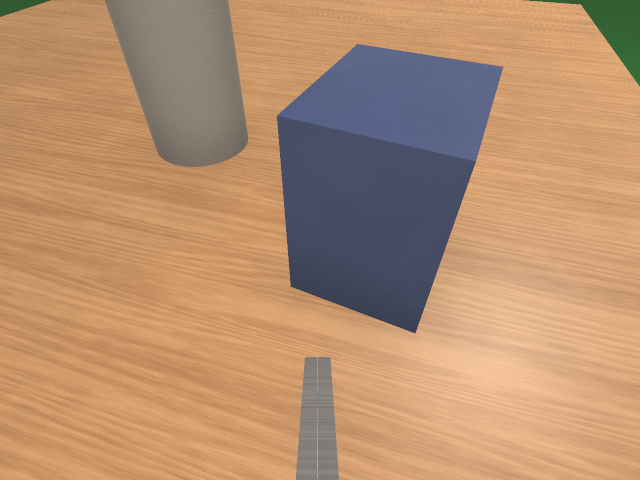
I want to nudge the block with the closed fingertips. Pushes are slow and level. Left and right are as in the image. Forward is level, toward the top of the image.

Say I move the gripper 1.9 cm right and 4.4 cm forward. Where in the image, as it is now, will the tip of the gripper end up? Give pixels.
(356, 284)

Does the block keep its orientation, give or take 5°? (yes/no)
yes
